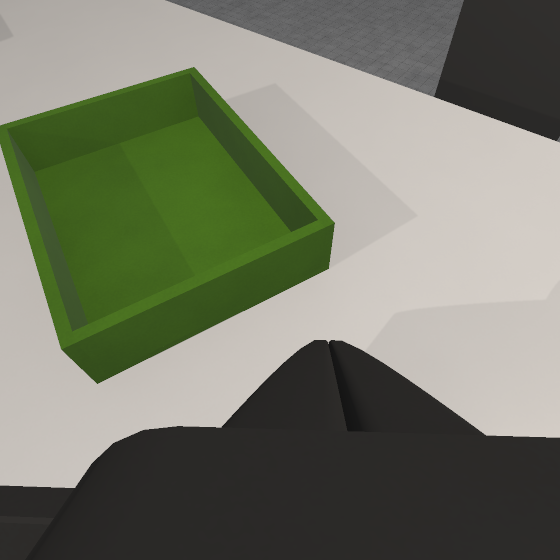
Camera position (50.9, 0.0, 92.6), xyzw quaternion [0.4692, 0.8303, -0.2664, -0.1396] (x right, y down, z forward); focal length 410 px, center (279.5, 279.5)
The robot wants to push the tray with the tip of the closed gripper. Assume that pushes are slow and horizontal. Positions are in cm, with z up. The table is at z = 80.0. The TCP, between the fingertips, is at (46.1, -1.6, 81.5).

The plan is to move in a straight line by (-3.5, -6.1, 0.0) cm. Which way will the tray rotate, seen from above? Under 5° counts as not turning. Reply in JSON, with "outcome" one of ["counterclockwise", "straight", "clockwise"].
{"outcome": "counterclockwise"}
